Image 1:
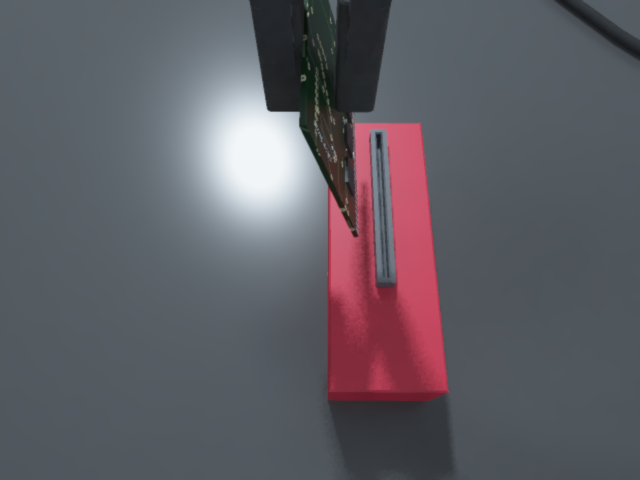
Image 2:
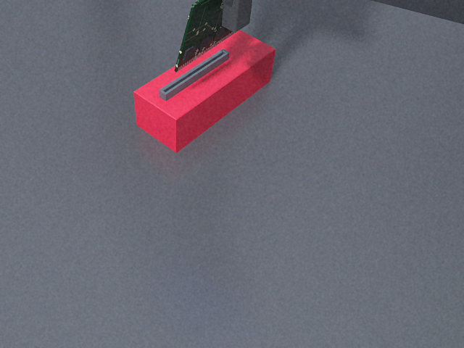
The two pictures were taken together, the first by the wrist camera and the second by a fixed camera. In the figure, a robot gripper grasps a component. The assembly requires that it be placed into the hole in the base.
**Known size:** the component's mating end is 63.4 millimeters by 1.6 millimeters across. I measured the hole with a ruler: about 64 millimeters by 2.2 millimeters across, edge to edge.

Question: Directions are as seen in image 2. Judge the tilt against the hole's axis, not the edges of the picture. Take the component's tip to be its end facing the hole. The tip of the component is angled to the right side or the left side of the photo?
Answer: It is angled to the left side.
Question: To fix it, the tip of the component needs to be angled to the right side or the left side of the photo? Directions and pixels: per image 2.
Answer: It needs to be angled to the right side.
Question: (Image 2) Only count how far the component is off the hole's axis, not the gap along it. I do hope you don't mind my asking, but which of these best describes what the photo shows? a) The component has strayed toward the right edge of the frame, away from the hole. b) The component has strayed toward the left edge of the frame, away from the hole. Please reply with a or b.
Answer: a
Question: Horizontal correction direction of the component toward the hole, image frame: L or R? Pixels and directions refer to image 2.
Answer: L
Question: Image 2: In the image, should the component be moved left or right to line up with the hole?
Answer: Left
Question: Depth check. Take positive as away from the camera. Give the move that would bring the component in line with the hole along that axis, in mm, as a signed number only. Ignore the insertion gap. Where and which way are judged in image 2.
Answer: +10.8
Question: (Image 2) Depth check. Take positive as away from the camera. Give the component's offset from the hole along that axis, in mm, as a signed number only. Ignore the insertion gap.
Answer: -10.8
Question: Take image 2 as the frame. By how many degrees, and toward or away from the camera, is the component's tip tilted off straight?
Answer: 11.5 degrees, away from the camera.
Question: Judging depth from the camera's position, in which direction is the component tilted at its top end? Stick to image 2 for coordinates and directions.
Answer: Toward the camera's position
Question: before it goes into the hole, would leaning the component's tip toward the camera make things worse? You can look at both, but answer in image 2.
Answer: no
